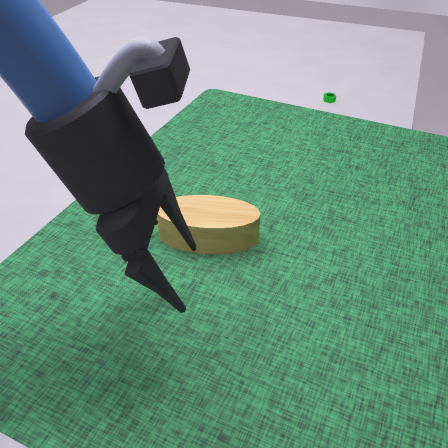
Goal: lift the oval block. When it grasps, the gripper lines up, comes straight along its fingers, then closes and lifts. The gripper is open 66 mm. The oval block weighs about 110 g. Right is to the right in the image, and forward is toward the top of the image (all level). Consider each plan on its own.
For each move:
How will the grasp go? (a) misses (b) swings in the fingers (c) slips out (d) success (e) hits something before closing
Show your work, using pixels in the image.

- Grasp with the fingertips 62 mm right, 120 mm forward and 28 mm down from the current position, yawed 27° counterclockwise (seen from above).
Open fingertips: (241, 198) and (267, 233)
Their height above the table: 30 mm
Way in: clear.
The fingers overlap it by 9 mm from their tips.
They meet a corner or a slope.
That's too steep for friction to hold.
Answer: c

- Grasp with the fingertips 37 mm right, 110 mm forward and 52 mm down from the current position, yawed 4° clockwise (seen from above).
Open fingertips: (226, 258) and (234, 218)
Their height above the table: 5 mm
Way in: clear.
The fingers overlap it by 37 mm from their tips.
Width at the pads: 54 mm
Once gripped, the pads press on it about 5° from head-on.
Weight: about 110 g
Center of mass: (208, 224)
The pads can hold that.
Answer: d

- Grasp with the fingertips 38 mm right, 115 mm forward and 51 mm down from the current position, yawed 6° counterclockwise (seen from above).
Open fingertips: (230, 214) and (233, 253)
Their height above the table: 7 mm
Way in: clear.
The fingers overlap it by 35 mm from their tips.
Width at the pads: 54 mm
Once gripped, the pads press on it about 5° from head-on.
Weight: about 110 g
Center of mass: (208, 224)
The pads can hold that.
Answer: d

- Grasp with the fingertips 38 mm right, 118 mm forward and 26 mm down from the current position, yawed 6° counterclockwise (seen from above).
Open fingertips: (230, 196) and (233, 235)
Their height above the table: 31 mm
Way in: clear.
The fingers overlap it by 8 mm from their tips.
Width at the pads: 50 mm
Once gripped, the pads press on it about 15° from head-on.
Weight: about 110 g
Center of mass: (208, 224)
The pads can hold that.
Answer: d

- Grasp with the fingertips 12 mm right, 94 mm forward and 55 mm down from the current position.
Open fingertips: (204, 271) and (210, 230)
Their height above the table: 2 mm
Way in: a finger hits the oval block at (194, 202).
Answer: e

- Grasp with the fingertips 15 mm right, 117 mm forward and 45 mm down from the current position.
Open fingertips: (208, 248) and (213, 209)
Their height above the table: 12 mm
Way in: clear.
The fingers overlap it by 29 mm from their tips.
Width at the pads: 55 mm
Once gripped, the pads press on it head-on.
Weight: about 110 g
Center of mass: (208, 224)
The pads can hold that.
Answer: d

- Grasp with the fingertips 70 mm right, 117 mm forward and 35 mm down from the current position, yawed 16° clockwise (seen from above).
Open fingertips: (251, 240) and (269, 204)
Their height above the table: 23 mm
Way in: clear.
The fingers overlap it by 17 mm from their tips.
They meet a corner or a slope.
That's too steep for friction to hold.
Answer: c

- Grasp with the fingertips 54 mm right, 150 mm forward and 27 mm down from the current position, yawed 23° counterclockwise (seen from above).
Open fingertips: (235, 181) and (256, 215)
Their height above the table: 30 mm
Way in: a finger hits the oval block at (253, 213).
Answer: e
